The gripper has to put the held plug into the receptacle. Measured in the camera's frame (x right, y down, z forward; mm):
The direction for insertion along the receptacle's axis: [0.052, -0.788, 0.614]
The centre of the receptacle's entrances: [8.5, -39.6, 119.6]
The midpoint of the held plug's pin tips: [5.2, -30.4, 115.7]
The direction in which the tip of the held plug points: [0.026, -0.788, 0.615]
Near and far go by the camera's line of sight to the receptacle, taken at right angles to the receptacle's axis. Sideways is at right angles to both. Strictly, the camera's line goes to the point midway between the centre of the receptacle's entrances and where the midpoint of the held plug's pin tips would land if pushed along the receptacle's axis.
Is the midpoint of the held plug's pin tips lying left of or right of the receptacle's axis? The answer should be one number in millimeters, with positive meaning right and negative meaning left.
-2.8
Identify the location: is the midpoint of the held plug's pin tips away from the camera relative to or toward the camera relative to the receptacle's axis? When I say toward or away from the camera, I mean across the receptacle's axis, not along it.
Away
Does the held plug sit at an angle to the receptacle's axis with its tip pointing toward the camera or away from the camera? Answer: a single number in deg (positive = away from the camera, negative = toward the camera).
0
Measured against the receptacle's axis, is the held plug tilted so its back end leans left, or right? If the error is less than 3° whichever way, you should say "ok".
ok
